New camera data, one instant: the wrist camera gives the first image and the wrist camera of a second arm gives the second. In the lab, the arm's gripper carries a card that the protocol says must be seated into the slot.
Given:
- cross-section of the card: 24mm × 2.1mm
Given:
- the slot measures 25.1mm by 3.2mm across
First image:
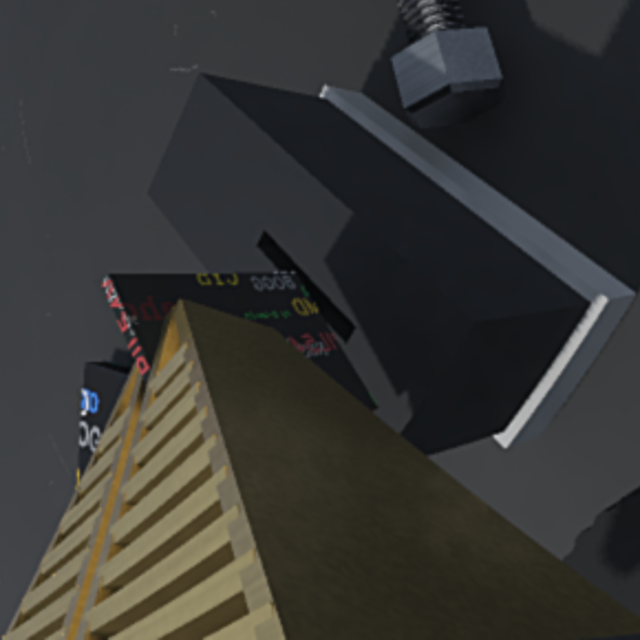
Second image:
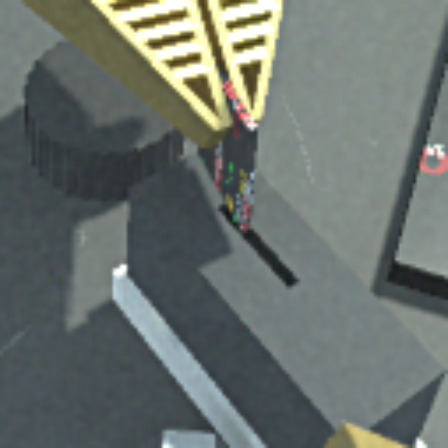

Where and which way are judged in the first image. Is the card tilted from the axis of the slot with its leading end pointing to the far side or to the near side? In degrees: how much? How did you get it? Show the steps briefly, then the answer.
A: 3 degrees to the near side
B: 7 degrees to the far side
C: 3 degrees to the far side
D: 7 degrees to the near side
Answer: If it were straight, the card would be seen about 44° from end-on
It's seen about 41° from end-on
Its back end leans 44 - 41 = 3° to the near side, so its leading end points to the far side
So: C

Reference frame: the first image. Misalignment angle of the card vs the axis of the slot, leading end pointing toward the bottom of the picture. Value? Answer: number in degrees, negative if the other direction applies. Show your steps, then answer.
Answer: Leading end at (331, 341)
30 mm back along its center line: (155, 360)
If it were straight, that would be at (147, 350)
The difference has a component of 9.2 px toward the bottom of the picture
At about 8.52 px/mm, that's 9.2 / 8.52 = 1.1 mm
Its back end leans asin(1.1 / 30) = 2° that way, so its leading end points toward the top of the picture
So: -2

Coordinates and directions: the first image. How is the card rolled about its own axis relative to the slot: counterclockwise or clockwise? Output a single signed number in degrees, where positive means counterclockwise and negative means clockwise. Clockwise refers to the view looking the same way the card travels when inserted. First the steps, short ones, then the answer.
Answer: Across its leading end, its midline runs from (291, 275) to (374, 411)
Matched to the slot, that would run from (281, 290) to (387, 397)
So it's rolled about 14° clockwise
So: -14

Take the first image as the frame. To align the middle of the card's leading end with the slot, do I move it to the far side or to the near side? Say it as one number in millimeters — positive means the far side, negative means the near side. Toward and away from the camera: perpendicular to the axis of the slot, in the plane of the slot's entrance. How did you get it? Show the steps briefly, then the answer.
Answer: The first image: leading end at (331, 341), slot at (303, 284)
The second image: leading end at (223, 190), slot at (257, 244)
Let g be the gap along the axis, d the offset away from the first image's camera, and s the offset downward in the first image
s ≈ 8.6 mm
In the first image it looks -4.0 mm out along the axis: 0.72 g + 0.7 d - 0.03 s = -4.0
In the second image it looks -9.4 mm across the axis (right is positive): 1.0 d + 0.05 s = -9.4
Solving: g = 4.4 mm, d = -9.8 mm
So: 9.8

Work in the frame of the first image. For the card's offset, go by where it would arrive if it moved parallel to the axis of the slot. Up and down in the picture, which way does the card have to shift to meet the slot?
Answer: Up

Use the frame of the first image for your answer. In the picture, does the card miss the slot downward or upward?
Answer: It misses downward in the picture.
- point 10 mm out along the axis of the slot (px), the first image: (252, 284)
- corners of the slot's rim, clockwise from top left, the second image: (216, 208), (227, 201), (300, 281), (288, 288)
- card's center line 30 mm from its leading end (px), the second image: (228, 95)
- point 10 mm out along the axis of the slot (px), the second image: (262, 216)
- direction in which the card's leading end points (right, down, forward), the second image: [-0.04, 0.75, 0.66]
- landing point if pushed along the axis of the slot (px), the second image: (221, 202)
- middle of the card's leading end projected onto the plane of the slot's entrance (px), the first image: (352, 339)
